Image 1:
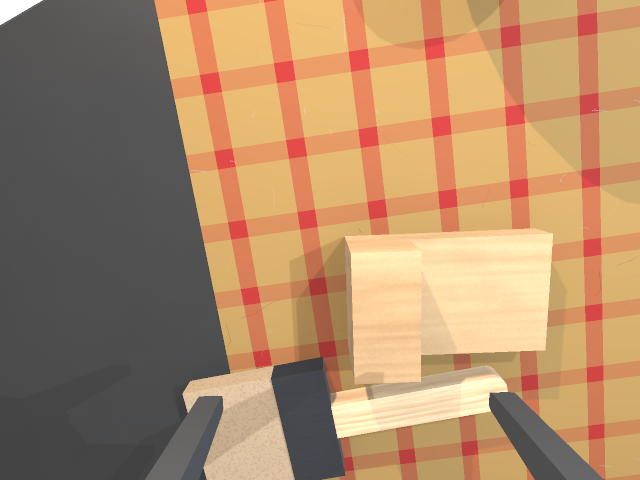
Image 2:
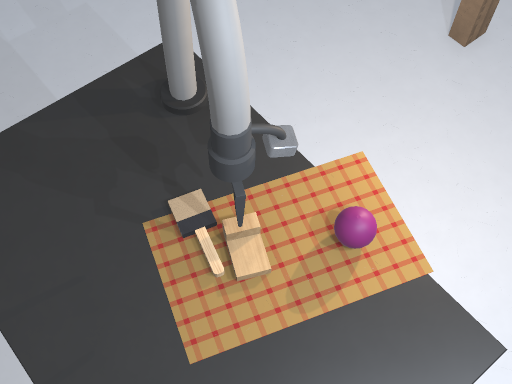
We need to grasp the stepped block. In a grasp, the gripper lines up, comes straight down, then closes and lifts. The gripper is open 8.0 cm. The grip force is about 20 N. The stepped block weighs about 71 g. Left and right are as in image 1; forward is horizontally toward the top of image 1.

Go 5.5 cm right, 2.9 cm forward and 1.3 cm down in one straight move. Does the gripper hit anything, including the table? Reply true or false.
false
